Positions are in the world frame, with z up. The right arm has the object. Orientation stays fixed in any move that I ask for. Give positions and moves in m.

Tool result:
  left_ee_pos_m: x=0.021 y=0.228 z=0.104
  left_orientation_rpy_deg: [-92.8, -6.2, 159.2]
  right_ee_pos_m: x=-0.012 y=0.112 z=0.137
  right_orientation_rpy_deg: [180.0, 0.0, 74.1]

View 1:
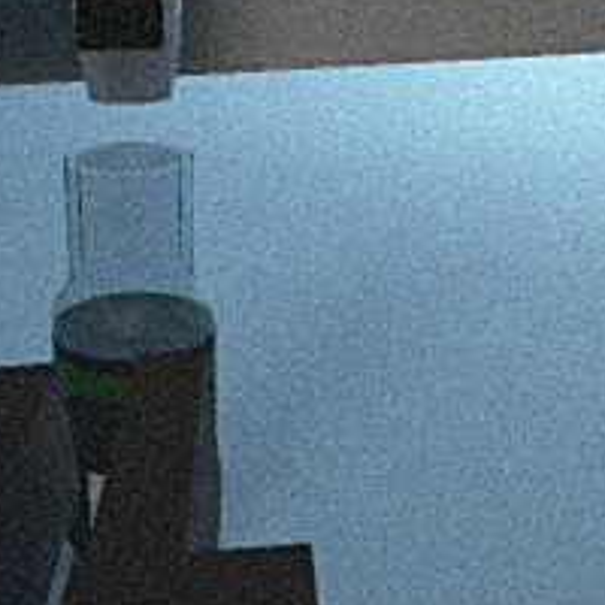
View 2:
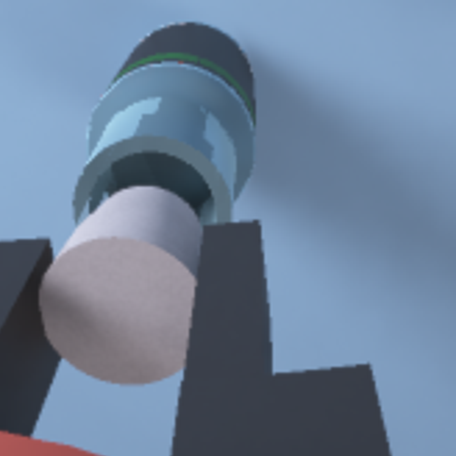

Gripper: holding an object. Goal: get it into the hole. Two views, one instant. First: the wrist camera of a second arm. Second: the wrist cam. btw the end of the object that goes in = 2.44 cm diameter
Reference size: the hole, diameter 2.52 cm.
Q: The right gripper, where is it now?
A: x=-0.012 y=0.112 z=0.137
